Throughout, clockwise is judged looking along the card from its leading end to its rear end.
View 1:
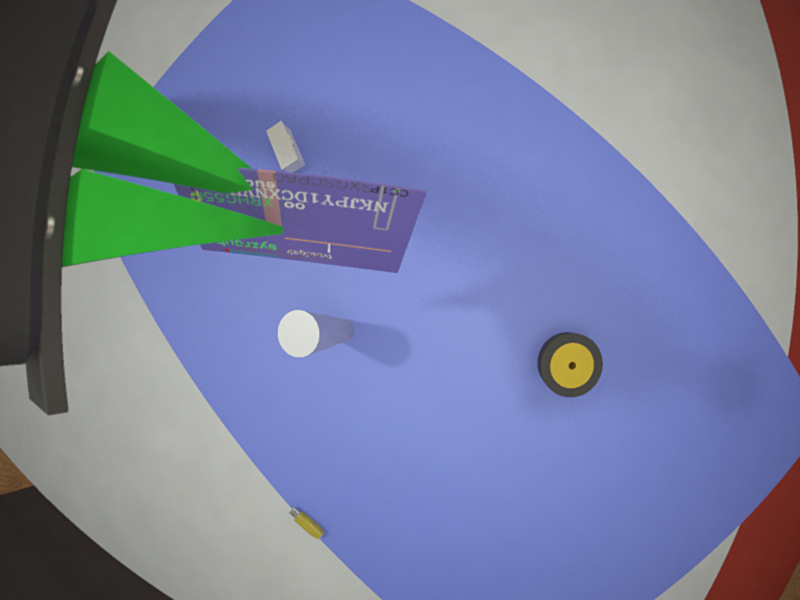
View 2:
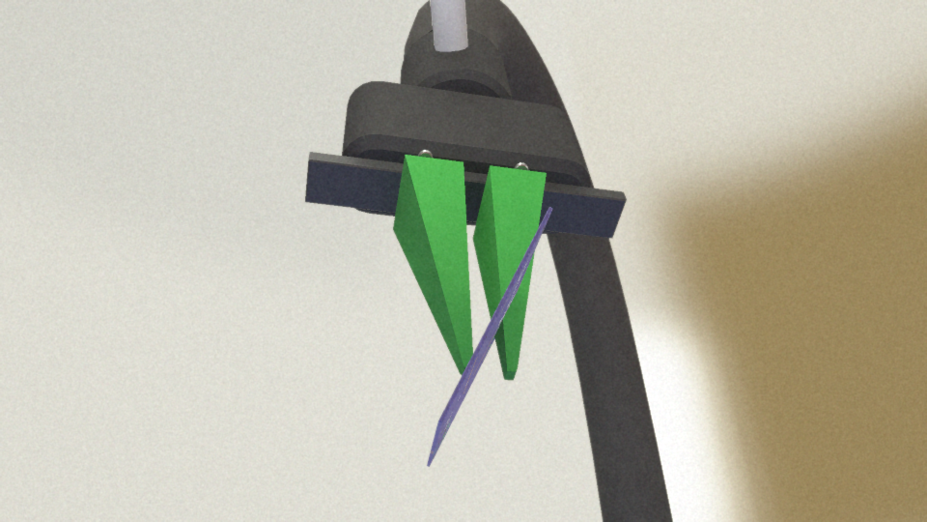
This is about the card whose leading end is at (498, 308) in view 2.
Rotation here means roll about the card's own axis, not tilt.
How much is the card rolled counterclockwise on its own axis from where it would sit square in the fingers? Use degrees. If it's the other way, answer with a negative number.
-24
